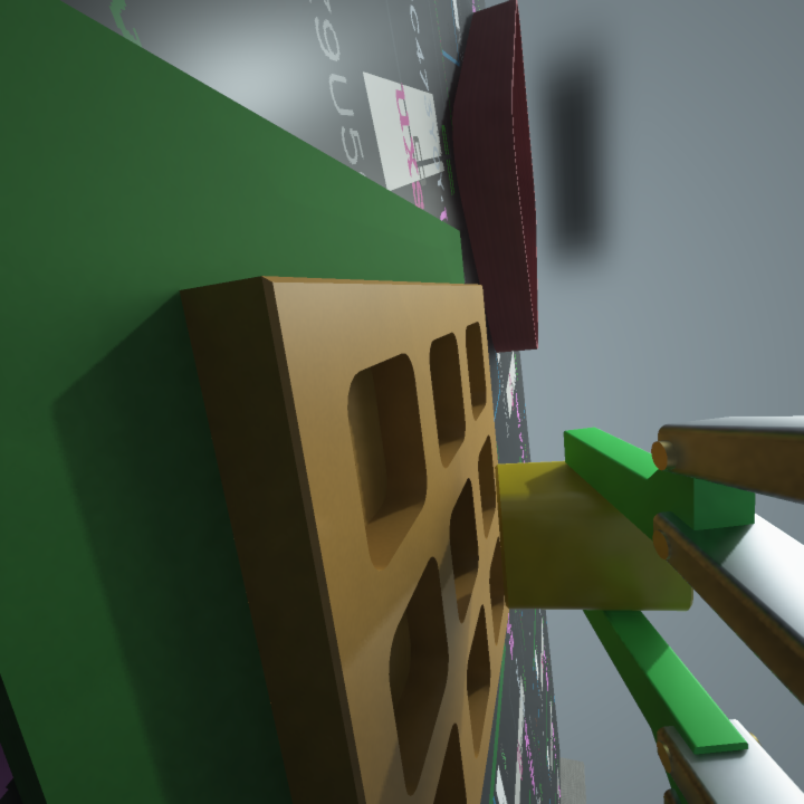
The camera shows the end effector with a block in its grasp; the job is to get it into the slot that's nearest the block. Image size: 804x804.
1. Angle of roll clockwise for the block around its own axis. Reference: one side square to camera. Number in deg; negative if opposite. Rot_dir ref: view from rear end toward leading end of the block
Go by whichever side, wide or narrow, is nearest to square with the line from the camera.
-28

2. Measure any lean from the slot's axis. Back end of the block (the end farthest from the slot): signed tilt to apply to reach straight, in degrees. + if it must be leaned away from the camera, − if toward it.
-8°

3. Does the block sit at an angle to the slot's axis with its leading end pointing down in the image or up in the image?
Down

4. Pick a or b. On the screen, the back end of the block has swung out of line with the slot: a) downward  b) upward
b

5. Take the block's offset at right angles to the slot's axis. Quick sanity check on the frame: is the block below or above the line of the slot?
Above

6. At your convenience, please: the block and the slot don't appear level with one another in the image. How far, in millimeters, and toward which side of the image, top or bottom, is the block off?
Toward the top, 4 mm
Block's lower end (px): (499, 531)
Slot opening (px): (466, 545)
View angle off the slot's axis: 78°
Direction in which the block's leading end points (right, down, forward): [-0.98, 0.08, 0.19]
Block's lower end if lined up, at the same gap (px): (501, 547)
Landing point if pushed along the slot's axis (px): (463, 529)
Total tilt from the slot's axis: 9°
